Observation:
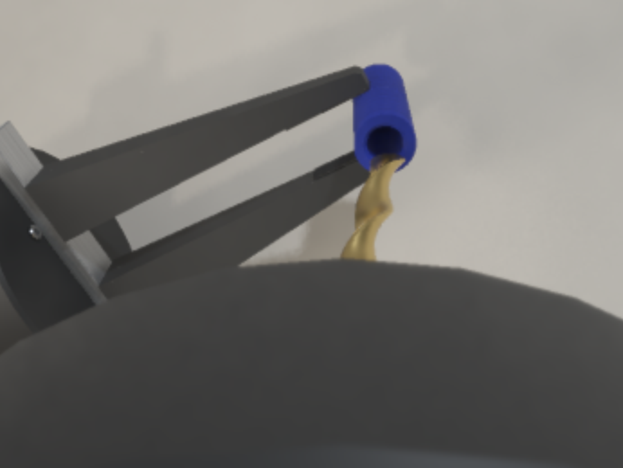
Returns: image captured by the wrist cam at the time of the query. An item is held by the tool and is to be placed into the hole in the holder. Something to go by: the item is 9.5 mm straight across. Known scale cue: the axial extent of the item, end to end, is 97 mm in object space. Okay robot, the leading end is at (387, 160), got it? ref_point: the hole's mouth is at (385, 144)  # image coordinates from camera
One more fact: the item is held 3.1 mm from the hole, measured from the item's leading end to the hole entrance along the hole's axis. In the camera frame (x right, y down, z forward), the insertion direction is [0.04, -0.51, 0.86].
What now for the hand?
Tilt the item's tail end 12.1 degrees to the right and 9.9 degrees toward the viewer, pivoting on its leading end. Shift the item 3.3 mm toward the viewer. Then slide it straight in.
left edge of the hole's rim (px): (366, 147)
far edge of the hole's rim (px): (387, 162)
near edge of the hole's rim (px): (383, 127)
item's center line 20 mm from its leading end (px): (375, 203)
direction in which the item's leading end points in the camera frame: [0.22, -0.66, 0.72]
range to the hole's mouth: 22.2 cm
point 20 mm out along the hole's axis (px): (388, 172)
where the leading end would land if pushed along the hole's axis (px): (386, 156)
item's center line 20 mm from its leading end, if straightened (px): (391, 190)
